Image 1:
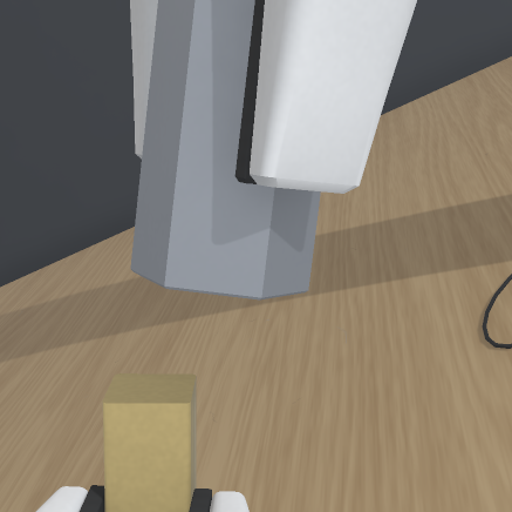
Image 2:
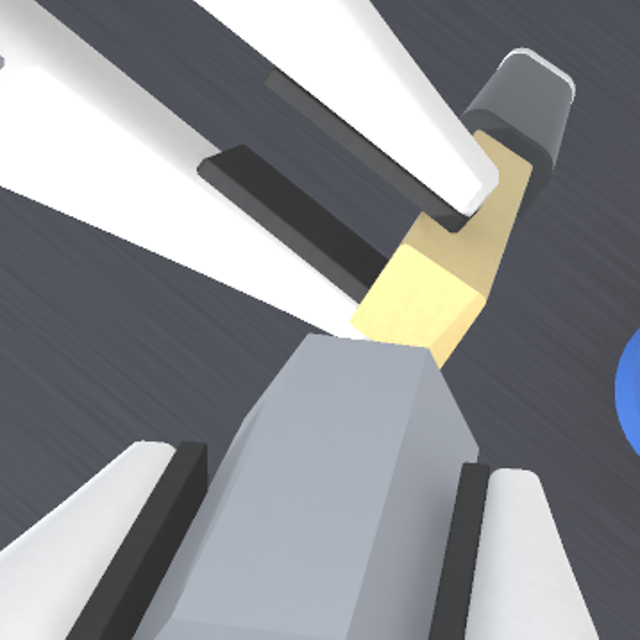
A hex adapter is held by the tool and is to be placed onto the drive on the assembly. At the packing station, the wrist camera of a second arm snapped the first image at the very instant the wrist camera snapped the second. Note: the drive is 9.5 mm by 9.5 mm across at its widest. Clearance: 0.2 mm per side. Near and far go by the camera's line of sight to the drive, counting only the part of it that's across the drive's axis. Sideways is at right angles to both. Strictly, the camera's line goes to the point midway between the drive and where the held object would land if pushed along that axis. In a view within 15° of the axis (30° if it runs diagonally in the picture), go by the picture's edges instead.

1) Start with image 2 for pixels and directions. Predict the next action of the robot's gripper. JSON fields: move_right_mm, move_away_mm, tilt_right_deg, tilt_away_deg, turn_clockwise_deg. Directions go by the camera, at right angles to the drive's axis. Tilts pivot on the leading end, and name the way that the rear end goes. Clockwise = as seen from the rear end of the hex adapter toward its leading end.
{"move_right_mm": -0.4, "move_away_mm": -7.7, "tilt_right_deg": -4, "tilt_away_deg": -7, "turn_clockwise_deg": -32}
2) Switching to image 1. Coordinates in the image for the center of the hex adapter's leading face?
(219, 282)
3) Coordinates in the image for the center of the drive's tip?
(151, 387)
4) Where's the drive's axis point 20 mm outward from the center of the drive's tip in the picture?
(149, 212)
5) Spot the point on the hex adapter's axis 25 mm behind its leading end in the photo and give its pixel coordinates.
(245, 56)
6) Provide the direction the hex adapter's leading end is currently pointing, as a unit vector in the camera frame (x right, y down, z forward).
[-0.12, 0.99, 0.10]
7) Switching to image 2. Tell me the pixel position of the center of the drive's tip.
(417, 311)
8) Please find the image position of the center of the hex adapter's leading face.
(361, 432)
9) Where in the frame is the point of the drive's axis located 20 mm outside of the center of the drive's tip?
(379, 385)
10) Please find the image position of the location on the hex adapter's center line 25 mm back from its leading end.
(297, 619)
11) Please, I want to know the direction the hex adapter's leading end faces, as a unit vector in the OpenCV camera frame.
[0.06, -0.27, 0.96]
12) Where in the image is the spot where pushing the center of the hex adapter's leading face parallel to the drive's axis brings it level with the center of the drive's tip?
(385, 383)
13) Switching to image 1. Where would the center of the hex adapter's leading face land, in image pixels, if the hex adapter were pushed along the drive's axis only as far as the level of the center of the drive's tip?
(219, 384)
